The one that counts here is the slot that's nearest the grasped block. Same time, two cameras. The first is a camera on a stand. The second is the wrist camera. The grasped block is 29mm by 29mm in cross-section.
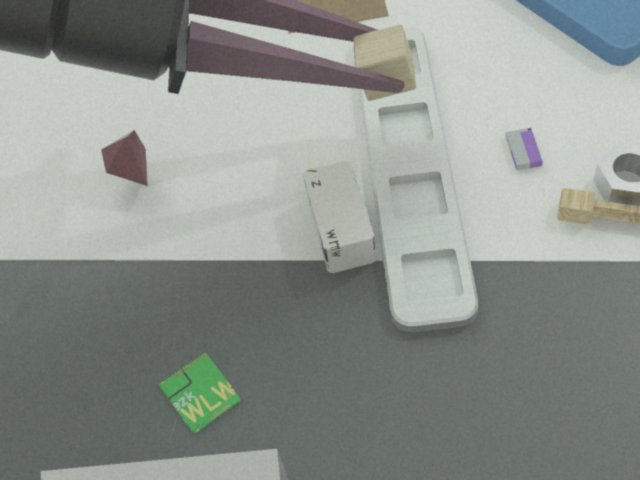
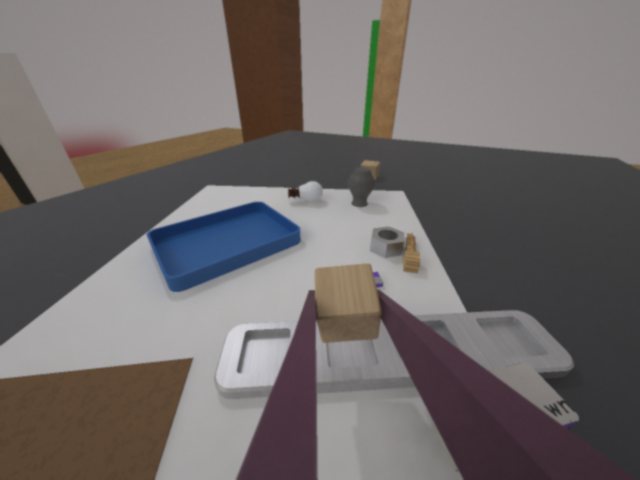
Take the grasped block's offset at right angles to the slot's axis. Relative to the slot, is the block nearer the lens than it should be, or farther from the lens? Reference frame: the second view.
Nearer

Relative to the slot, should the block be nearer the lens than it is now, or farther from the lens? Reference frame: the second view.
Farther

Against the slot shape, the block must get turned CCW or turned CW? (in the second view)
CCW

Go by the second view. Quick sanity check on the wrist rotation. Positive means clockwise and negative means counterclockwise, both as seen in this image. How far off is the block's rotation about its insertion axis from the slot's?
3°

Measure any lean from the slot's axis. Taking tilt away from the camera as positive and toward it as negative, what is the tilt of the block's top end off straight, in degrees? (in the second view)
-14°

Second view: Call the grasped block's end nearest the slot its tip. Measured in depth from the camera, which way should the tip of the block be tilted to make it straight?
Toward the camera

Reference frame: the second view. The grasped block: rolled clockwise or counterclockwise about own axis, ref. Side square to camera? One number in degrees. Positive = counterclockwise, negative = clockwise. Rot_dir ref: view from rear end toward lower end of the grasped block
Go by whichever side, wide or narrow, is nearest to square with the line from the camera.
3

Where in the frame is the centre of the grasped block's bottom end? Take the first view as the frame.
(390, 79)

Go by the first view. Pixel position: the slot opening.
(405, 123)

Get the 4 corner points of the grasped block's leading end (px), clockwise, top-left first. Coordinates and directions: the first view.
(367, 70), (411, 58), (415, 89), (369, 101)

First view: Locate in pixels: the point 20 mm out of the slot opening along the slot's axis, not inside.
(404, 101)

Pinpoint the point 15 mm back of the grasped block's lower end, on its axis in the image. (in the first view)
(383, 60)

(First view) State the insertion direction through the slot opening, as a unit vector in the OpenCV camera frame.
[0.09, 0.54, 0.84]

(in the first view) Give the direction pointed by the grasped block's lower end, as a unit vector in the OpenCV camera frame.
[0.32, 0.60, 0.74]

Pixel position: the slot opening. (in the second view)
(349, 344)

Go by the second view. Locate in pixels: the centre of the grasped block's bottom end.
(347, 315)

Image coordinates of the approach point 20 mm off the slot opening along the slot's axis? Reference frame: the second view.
(351, 323)

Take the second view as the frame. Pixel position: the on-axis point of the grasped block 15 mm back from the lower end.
(346, 300)

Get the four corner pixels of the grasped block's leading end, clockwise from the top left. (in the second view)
(321, 296), (368, 292), (376, 337), (323, 342)

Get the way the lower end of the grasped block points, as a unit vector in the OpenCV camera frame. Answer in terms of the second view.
[0.11, 0.70, 0.71]

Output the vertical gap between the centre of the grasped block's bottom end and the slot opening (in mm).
35

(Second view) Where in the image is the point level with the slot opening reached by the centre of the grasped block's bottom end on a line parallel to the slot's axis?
(343, 355)

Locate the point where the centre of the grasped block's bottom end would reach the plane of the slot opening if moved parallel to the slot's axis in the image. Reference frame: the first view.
(392, 119)

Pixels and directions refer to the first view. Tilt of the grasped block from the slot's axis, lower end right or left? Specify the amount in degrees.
13 deg right

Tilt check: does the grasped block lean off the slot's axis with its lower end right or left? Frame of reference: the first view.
Right
